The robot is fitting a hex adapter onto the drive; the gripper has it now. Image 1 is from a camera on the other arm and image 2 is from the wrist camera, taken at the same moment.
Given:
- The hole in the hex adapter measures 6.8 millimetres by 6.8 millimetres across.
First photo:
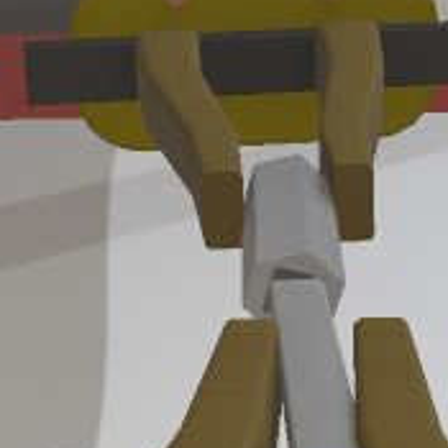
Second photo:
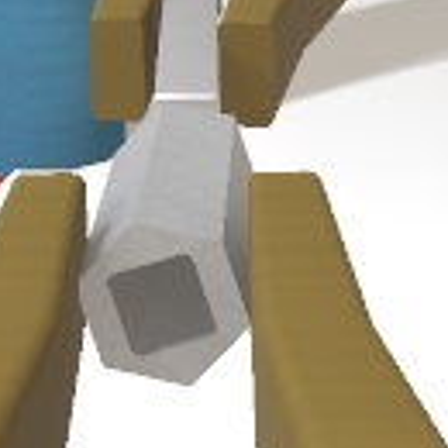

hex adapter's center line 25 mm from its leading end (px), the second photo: [166, 278]
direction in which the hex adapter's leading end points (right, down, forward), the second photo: [0.09, -0.15, 0.98]
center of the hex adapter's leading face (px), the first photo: [293, 295]
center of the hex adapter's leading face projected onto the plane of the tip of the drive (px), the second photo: [187, 141]
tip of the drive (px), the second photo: [187, 125]
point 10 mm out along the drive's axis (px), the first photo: [290, 268]
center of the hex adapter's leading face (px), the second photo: [186, 166]
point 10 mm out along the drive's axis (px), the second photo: [185, 171]
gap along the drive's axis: 5.5 mm
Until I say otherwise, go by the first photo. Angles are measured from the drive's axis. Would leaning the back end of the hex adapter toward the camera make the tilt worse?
Yes
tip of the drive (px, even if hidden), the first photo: [297, 302]
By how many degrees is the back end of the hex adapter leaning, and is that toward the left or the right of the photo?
3.3°, toward the right.
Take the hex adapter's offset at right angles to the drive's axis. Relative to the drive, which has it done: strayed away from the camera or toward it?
away
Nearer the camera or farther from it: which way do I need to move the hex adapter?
Nearer the camera.
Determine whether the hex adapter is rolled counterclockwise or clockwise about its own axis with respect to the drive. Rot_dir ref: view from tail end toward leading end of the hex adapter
counterclockwise
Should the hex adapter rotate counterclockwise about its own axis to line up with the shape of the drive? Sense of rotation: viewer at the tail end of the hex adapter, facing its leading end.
no
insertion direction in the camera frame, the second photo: [0.04, -0.25, 0.97]
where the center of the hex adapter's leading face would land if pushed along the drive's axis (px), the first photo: [297, 314]
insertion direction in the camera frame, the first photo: [0.07, 0.27, -0.96]
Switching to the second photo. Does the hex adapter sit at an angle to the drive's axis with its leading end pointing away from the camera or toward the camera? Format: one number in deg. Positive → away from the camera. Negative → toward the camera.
5.6
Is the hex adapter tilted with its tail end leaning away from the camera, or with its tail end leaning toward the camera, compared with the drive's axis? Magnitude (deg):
toward, 5.6°
